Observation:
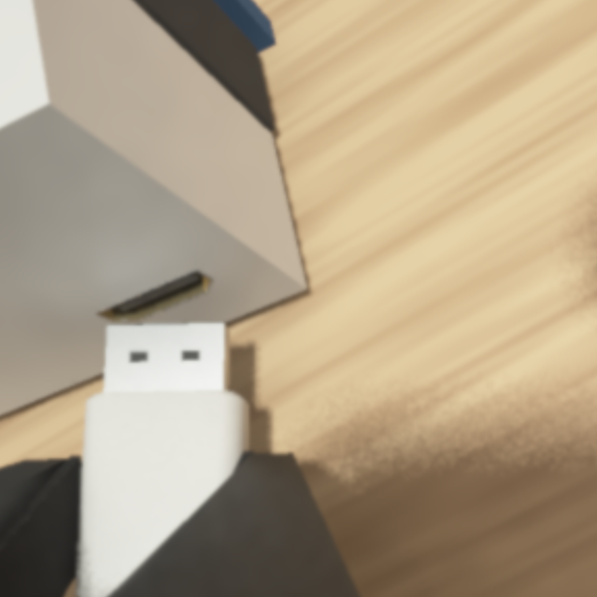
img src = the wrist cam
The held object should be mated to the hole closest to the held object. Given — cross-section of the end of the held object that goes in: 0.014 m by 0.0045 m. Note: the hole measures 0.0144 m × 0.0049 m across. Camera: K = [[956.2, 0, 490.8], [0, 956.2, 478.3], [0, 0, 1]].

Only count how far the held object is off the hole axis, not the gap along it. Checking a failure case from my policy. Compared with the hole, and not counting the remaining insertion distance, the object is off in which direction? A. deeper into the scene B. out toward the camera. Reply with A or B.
A

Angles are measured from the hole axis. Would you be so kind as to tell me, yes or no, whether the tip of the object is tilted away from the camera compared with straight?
No

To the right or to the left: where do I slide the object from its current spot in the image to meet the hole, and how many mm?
To the left, 0.8 mm

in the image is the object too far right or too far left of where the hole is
too far right

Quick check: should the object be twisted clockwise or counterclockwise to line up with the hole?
counterclockwise

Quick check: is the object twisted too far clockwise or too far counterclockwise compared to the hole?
clockwise

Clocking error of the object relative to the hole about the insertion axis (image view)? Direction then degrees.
CW 19 deg

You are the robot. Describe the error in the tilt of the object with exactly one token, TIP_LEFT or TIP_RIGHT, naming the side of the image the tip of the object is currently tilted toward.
TIP_RIGHT

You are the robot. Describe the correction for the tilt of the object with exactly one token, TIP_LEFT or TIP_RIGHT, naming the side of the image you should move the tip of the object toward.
TIP_LEFT
